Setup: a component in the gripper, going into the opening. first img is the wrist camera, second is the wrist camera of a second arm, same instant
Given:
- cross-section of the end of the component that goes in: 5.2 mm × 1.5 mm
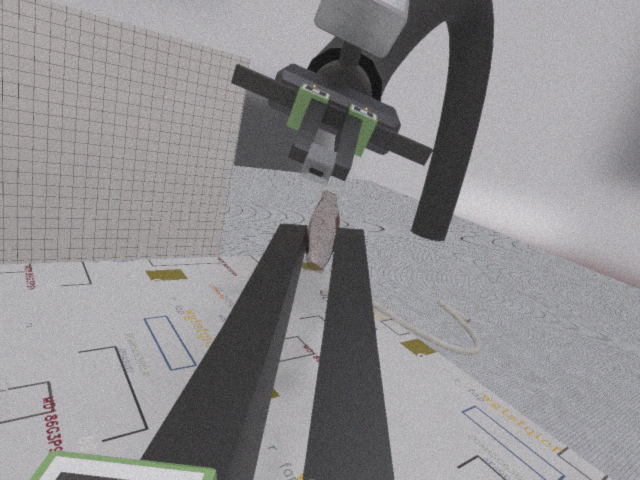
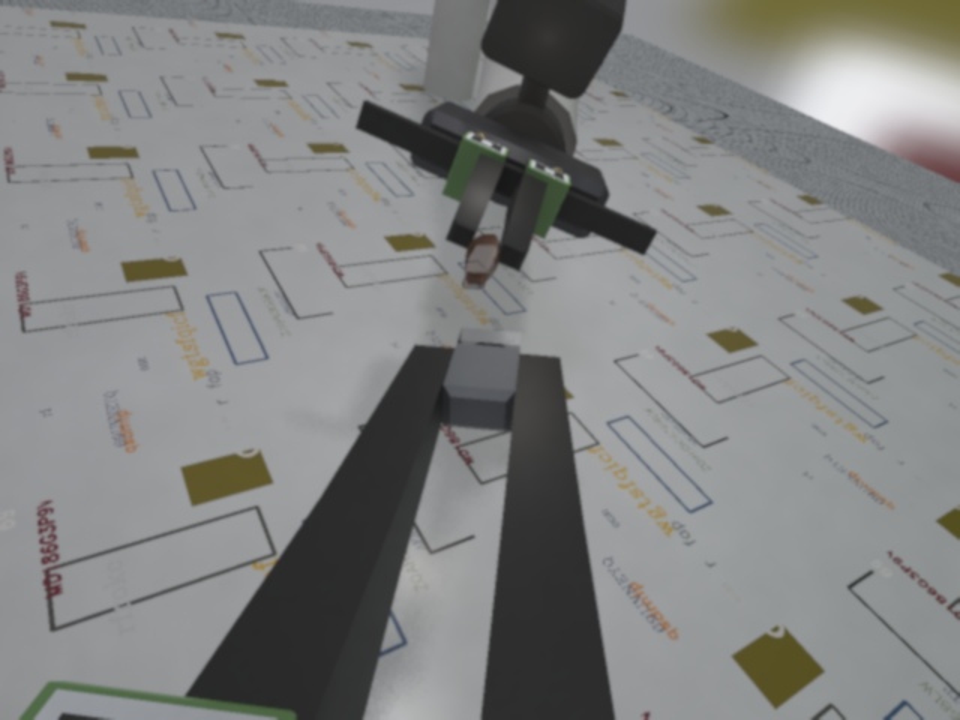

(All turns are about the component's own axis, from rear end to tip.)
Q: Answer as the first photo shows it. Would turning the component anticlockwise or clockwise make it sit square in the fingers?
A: Anticlockwise
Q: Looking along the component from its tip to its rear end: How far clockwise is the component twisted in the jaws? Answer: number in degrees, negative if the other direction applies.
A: -21
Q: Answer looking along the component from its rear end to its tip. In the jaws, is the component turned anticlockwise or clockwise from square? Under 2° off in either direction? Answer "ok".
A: Clockwise
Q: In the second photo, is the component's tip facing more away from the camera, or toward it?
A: Toward
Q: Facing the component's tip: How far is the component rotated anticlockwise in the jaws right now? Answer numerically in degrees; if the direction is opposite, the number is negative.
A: 21
